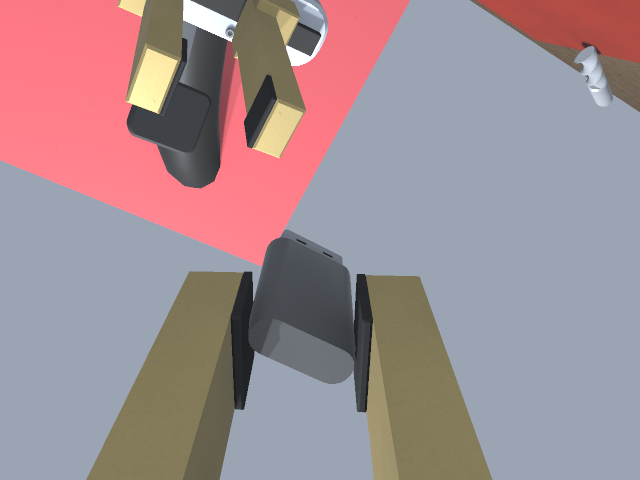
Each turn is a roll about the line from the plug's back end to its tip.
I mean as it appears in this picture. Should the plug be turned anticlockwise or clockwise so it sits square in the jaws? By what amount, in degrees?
27 degrees anticlockwise
